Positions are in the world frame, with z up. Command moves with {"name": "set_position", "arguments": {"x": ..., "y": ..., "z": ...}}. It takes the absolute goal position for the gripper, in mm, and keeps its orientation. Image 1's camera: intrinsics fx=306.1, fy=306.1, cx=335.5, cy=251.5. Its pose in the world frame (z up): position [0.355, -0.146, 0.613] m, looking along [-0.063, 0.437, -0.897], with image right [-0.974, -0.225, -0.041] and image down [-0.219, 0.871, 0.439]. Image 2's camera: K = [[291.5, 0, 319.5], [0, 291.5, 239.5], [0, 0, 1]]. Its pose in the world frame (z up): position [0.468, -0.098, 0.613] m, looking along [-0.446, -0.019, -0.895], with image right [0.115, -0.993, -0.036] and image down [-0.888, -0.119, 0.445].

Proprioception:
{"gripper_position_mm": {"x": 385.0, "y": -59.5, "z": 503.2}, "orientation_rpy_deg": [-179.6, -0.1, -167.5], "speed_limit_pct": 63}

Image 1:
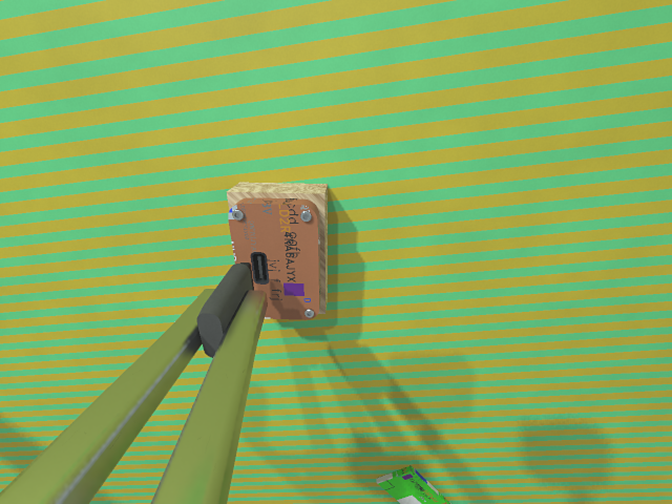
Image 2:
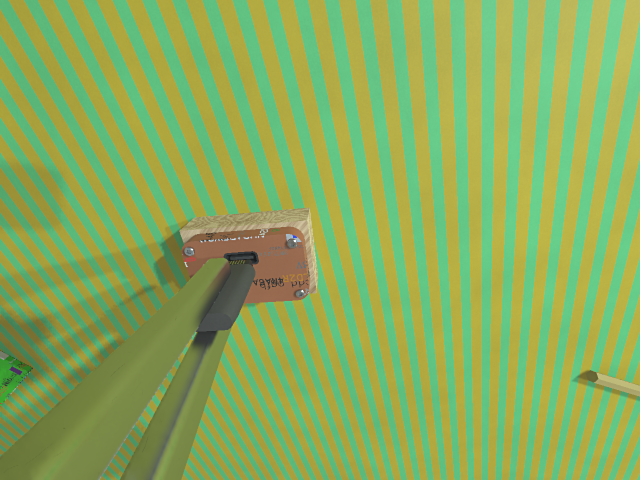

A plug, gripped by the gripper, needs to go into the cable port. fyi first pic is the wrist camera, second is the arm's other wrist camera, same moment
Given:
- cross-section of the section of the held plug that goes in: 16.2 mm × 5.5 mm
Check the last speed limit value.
63%
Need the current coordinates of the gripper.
{"x": 385.0, "y": -59.5, "z": 503.2}
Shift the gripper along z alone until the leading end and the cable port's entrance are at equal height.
{"name": "set_position", "arguments": {"x": 385.0, "y": -59.5, "z": 491.6}}
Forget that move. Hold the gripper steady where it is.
{"name": "set_position", "arguments": {"x": 385.0, "y": -59.5, "z": 503.2}}
